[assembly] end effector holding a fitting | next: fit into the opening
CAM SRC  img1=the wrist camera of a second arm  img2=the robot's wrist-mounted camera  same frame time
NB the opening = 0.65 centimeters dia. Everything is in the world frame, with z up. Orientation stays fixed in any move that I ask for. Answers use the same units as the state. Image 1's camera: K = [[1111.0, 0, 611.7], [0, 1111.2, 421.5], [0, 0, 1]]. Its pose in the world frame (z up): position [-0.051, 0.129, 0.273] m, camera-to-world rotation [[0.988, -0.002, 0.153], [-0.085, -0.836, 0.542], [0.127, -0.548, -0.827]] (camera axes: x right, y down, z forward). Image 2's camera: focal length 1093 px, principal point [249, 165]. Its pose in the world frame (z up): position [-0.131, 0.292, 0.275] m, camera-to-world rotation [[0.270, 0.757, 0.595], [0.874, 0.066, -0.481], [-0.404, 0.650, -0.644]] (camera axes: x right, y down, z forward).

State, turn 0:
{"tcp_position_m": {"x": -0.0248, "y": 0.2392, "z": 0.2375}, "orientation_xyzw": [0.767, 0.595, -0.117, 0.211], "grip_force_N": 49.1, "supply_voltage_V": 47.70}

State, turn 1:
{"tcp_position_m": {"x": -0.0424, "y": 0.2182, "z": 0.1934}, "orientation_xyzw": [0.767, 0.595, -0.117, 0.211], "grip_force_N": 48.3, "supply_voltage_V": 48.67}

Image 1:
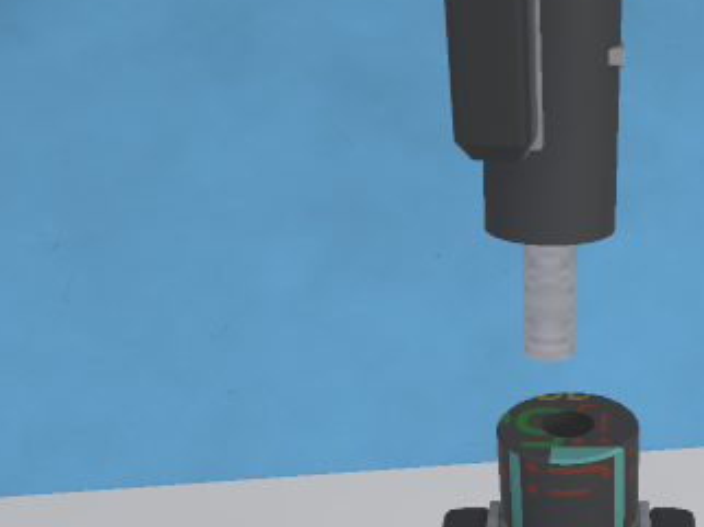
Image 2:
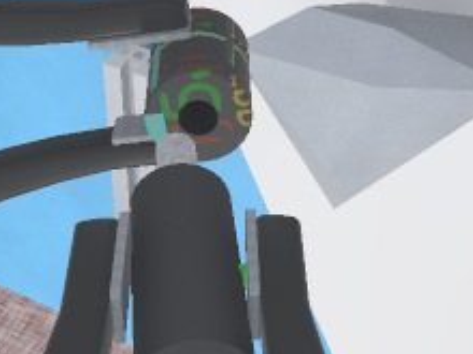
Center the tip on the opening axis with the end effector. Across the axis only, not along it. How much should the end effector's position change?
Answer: {"x": 0.0021, "y": 0.0025, "z": -0.0011}
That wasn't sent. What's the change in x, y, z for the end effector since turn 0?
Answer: {"x": -0.0176, "y": -0.0210, "z": -0.0441}
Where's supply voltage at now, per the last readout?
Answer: 48.67 V
